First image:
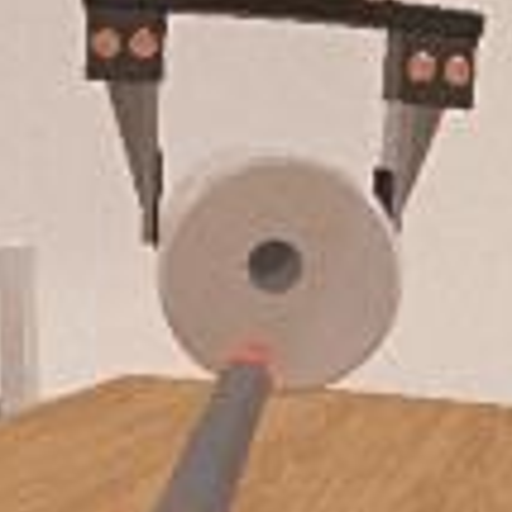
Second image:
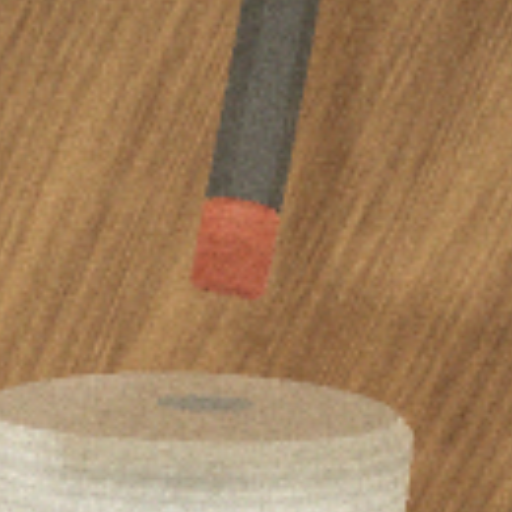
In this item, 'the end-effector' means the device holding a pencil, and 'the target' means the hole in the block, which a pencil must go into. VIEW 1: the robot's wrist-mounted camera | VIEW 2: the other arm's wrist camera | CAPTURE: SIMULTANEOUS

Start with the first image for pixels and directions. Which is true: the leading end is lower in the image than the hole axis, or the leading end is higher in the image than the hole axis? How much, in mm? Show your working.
Leading end at [252, 364], hole at [275, 266]
Gap along the axis ≈ 11.3 mm
Pushed straight in, it lands at [248, 352]
Its miss has a component of 86.9 px toward the bottom of the picture
Scale that way ≈ 4.84 px/mm
Offset = 86.9 / 4.84 = 18.0 mm
=> 18.0 mm lower
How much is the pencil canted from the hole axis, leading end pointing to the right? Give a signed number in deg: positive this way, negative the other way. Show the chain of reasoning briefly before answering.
Leading end at [252, 364]
50 mm back along its center line: [217, 449]
If it were straight, that would be at [275, 439]
The difference has a component of 57.4 px to the left
At about 6.68 px/mm, that's 57.4 / 6.68 = 8.6 mm
Its rear end leans asin(8.6 / 50) = 10° that way, so its leading end points to the right
=> +10
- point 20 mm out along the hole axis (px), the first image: [285, 281]
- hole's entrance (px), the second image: [205, 402]
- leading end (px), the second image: [225, 294]
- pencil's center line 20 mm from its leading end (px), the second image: [254, 145]
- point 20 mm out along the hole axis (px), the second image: [208, 221]
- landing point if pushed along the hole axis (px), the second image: [223, 380]
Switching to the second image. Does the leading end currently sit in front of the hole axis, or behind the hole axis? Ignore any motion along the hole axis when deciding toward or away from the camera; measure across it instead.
behind
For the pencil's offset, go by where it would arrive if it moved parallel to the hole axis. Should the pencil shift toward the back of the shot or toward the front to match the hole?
Toward the front
